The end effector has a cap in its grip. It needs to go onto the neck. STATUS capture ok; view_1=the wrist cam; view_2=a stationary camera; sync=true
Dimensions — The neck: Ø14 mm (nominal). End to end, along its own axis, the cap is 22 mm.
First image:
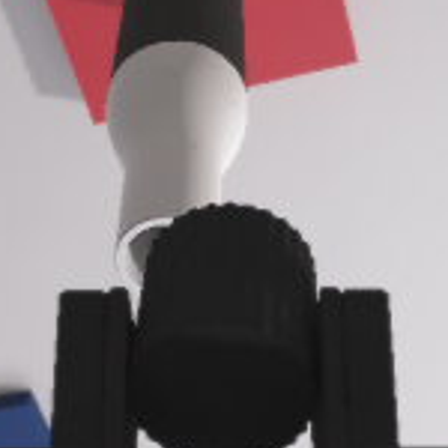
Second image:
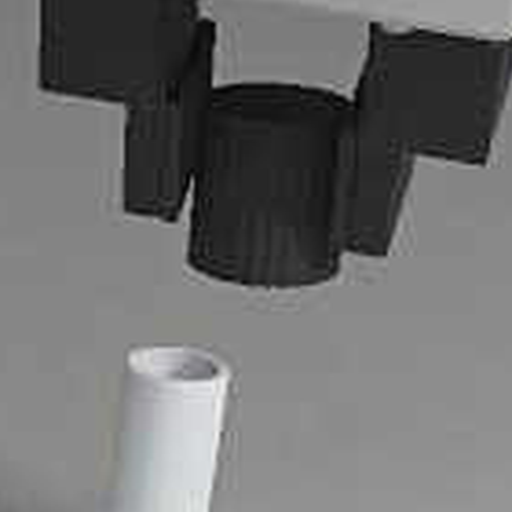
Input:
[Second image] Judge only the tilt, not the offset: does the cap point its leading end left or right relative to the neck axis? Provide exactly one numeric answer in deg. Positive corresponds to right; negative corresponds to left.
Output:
3
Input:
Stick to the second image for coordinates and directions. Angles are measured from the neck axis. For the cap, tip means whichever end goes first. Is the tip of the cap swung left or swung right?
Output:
It's swung right.
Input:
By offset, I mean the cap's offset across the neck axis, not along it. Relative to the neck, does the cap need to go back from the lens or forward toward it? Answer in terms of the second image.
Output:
Forward toward the lens, 6.5 mm.
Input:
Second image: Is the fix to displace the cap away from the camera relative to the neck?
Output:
No
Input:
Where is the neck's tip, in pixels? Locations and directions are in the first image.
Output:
(167, 260)
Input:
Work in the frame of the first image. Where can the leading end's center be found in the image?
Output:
(231, 273)
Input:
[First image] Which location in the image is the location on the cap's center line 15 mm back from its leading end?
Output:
(224, 356)
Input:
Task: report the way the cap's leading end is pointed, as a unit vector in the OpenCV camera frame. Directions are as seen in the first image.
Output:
[0.05, -0.67, 0.74]
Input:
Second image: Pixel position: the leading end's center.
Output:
(263, 264)
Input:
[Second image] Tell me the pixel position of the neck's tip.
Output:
(177, 364)
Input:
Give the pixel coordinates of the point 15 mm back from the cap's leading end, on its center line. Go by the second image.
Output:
(273, 153)
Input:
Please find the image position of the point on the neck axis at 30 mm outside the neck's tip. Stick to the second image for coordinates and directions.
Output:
(208, 145)
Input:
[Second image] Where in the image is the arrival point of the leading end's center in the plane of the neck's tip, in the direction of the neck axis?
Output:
(248, 357)
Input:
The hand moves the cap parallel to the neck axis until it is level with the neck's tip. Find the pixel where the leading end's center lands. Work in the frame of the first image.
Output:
(230, 211)
